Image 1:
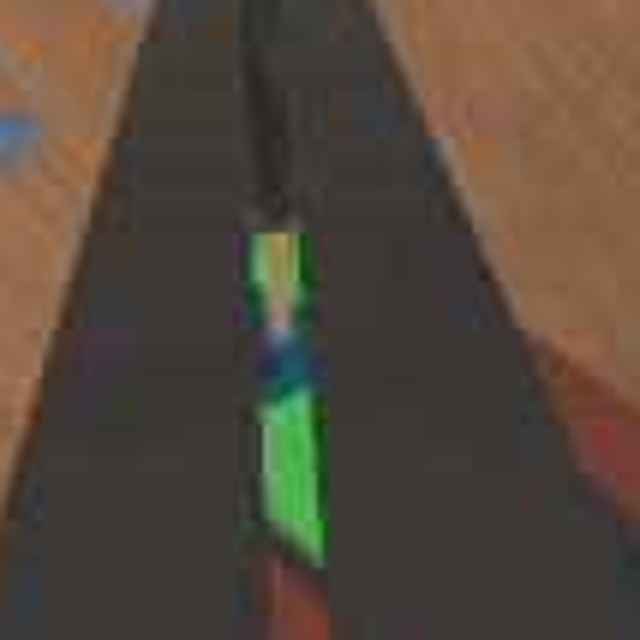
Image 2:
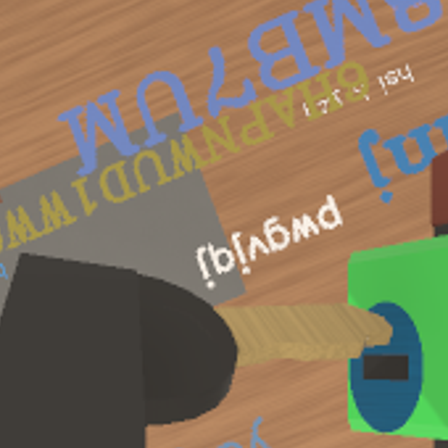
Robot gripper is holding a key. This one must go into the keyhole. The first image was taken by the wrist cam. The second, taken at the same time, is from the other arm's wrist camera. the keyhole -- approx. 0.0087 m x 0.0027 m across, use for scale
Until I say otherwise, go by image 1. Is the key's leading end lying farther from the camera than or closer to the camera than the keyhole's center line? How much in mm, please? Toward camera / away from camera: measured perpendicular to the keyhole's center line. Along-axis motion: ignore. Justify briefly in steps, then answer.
Image 1: leading end at [280, 326], keyhole at [240, 345]
Image 2: leading end at [385, 330], keyhole at [384, 367]
Let g be the gap along the axis, d the offset away from image 1's camera, and s the offset to the right in image 1
s ≈ 3.4 mm
In image 1 it looks 1.7 mm out along the axis: 0.63 g + 0.78 d - 0.01 s = 1.7
In image 2 it looks -3.9 mm across the axis (down is positive): -0.63 d - 0.78 s = -3.9
Solving: g = 0.3 mm, d = 2.0 mm
Final answer: farther, 2.0 mm
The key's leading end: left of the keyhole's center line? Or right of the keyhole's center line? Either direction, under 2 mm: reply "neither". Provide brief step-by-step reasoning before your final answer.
Leading end at [280, 326], keyhole at [240, 345]
Gap along the axis ≈ 0.2 mm
Pushed straight in, it lands at [280, 328]
Its miss has a component of 39.3 px right
Scale that way ≈ 11.7 px/mm
Offset = 39.3 / 11.7 = 3.4 mm
Final answer: right
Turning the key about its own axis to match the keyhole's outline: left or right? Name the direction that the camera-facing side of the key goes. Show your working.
Across its leading end, its midline runs from [269, 327] to [291, 325]
Matched to the keyhole, that would run from [271, 332] to [289, 320]
So it's rolled about 36° left
Final answer: right
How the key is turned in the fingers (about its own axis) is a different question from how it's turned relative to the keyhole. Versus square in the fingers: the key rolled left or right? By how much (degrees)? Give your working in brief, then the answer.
Across its leading end, its midline runs from [269, 327] to [291, 325]
Square in the fingers, that would run from [269, 327] to [291, 325]
So it's rolled about 0°
Final answer: 0°
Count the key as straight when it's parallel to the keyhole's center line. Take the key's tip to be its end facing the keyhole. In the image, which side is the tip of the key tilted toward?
Right
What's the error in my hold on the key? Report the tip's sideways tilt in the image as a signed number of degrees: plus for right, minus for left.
3°
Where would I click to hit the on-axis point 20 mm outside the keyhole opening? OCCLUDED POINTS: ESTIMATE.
[241, 185]
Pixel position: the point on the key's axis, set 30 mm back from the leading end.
[264, 81]
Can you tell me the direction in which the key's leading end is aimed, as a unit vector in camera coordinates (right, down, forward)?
[0.10, 0.70, 0.71]
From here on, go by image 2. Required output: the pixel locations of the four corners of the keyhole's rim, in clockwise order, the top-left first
[362, 354], [408, 353], [408, 380], [362, 379]
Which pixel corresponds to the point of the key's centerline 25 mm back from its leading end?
[163, 340]
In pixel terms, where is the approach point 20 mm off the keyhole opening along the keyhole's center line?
[212, 367]
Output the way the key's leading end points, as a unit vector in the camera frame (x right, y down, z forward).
[0.91, -0.05, 0.41]
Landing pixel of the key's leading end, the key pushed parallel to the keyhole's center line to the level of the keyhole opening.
[387, 330]
